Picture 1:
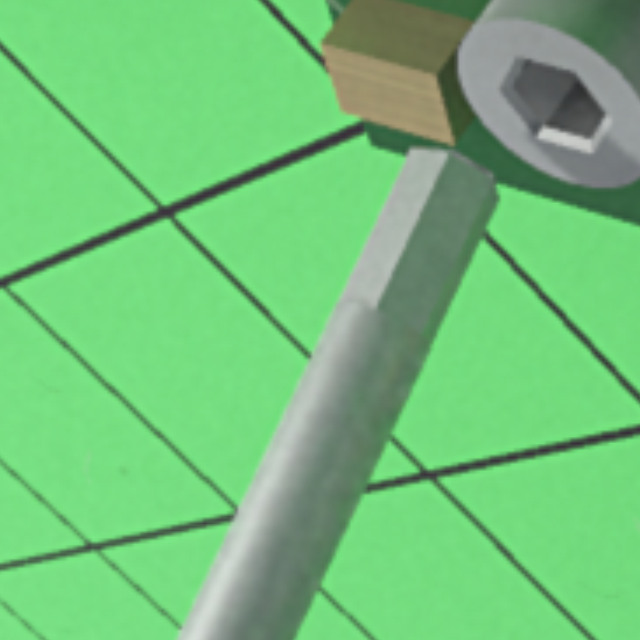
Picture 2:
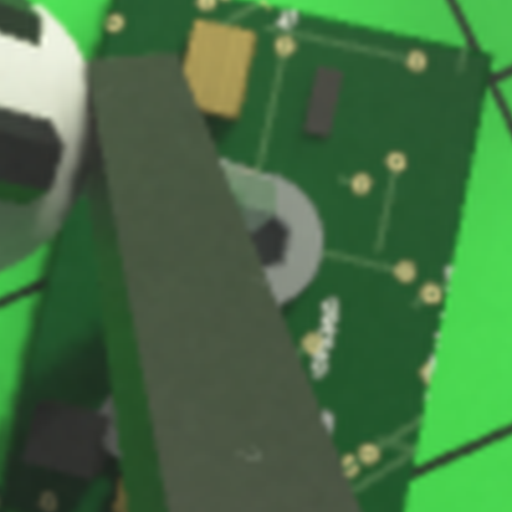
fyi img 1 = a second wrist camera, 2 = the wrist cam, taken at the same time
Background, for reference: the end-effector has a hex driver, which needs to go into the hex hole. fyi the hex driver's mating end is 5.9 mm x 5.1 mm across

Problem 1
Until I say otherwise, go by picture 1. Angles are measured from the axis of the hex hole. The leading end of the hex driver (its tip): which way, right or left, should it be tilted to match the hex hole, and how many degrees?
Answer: Right, 10°

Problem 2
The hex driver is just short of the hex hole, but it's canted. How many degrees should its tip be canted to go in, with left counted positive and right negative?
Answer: -10°

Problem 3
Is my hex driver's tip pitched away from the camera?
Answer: No.

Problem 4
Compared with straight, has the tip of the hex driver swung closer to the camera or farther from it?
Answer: closer

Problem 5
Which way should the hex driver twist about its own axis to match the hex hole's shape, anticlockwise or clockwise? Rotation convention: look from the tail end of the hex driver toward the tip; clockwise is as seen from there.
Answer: Clockwise

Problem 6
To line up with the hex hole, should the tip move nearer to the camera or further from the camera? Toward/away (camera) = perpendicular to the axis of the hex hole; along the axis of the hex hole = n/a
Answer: Nearer

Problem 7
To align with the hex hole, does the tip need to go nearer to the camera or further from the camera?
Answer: Nearer
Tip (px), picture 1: (458, 168)
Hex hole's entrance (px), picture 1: (554, 105)
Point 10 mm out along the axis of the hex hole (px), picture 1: (462, 234)
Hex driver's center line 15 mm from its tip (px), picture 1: (345, 407)
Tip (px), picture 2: (251, 200)
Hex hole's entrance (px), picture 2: (255, 239)
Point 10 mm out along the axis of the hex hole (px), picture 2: (250, 237)
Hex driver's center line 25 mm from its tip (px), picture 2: (151, 176)
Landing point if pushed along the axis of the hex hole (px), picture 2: (254, 202)
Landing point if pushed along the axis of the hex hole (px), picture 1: (506, 102)

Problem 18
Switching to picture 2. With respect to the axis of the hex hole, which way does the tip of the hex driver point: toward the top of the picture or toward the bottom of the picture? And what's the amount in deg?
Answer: 2° down

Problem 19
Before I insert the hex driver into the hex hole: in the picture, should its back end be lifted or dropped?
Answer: Dropped
